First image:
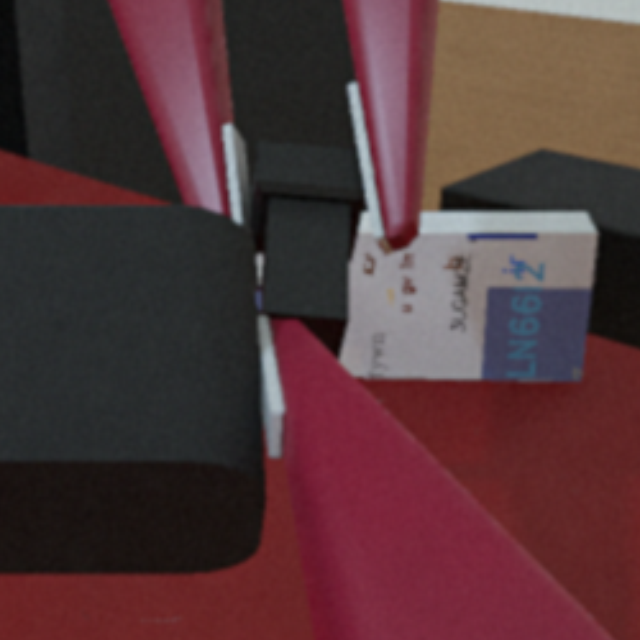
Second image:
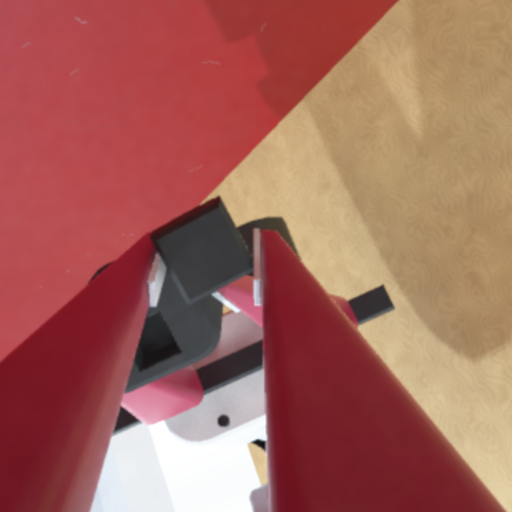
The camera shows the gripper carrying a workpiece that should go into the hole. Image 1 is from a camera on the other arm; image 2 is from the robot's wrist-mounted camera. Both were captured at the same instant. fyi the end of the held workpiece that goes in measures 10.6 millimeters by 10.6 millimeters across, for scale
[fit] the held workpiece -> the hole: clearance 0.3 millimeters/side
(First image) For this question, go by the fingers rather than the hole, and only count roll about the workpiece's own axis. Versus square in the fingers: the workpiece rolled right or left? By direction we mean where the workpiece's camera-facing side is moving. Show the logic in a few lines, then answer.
Across its tip, its midline runs from [259, 336] to [343, 344]
Square in the fingers, that would run from [262, 348] to [341, 332]
So it's rolled about 27° right
Answer: right
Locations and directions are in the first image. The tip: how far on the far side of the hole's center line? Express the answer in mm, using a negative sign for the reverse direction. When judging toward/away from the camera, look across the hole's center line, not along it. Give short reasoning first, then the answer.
The first image: tip at [301, 340], hole at [105, 252]
The second image: tip at [203, 229], hole at [149, 342]
Let g be the gap along the axis, d the offset away from the first image's camera, and s the offset to the right in the first image
s ≈ 23.2 mm
In the first image it looks -10.1 mm out along the axis: 0.79 g - 0.62 d + 0.06 s = -10.1
In the second image it looks 3.2 mm across the axis (right is positive): -0.69 d + 0.73 s = 3.2
Solving: g = 1.1 mm, d = 19.9 mm
Answer: 19.9
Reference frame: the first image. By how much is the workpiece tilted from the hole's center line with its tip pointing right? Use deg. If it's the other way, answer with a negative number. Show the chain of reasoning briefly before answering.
Tip at [301, 340]
20 mm back along its center line: [305, 222]
If it were straight, that would be at [293, 218]
The difference has a component of 12.6 px right
At about 7.39 px/mm, that's 12.6 / 7.39 = 1.7 mm
Its rear end leans asin(1.7 / 20) = 5° that way, so its tip points left
Answer: -5
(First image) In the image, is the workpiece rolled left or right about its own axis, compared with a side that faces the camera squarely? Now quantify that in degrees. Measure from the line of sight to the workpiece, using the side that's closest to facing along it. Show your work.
Across its tip, its midline runs from [259, 336] to [343, 344]
Square to the camera, that would run from [259, 339] to [343, 341]
So it's rolled about 5° right
Answer: right, 5°
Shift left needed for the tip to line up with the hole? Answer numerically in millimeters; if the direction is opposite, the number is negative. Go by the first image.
23.2
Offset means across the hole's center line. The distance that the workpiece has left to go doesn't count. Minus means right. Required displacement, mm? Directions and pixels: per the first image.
23.2 mm
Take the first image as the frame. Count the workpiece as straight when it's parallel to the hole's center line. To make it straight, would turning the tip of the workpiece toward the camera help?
No
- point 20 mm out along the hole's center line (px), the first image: [110, 123]
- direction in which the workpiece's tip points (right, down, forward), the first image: [-0.09, 0.80, -0.59]
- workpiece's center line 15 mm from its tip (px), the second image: [203, 241]
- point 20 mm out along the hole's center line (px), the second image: [136, 380]
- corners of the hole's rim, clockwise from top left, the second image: [117, 331], [159, 312], [181, 352], [139, 371]
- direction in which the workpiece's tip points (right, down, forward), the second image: [-0.08, -0.16, 0.98]
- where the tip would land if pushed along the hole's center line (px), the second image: [203, 228]
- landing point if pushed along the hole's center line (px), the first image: [301, 345]
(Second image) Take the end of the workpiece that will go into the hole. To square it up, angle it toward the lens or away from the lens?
Toward the lens
